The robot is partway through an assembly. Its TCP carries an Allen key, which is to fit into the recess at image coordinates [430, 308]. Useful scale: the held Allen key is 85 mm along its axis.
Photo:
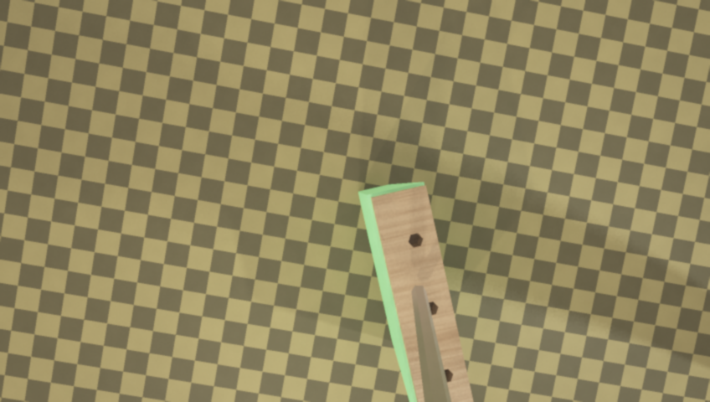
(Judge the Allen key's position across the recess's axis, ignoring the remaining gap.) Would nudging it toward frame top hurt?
Yes
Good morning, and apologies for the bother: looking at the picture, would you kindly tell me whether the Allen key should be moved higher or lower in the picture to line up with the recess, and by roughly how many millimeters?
Lower, by 7.8 mm
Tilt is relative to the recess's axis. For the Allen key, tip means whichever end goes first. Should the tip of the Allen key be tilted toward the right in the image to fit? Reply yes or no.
no
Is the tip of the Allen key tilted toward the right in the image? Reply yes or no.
yes
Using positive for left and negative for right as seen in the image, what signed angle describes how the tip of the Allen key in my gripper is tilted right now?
-8°
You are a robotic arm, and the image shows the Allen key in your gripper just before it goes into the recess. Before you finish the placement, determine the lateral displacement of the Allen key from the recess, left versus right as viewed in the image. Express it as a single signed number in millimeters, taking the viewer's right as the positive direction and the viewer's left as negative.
-5.4 mm
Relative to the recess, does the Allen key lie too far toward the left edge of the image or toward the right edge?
It lies too far toward the left edge.
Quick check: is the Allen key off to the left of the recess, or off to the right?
It's off to the left.
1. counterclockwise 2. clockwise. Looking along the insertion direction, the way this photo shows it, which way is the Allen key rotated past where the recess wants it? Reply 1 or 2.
2
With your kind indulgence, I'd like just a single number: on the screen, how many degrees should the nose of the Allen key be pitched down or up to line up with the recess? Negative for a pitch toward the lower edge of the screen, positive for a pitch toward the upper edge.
-5°
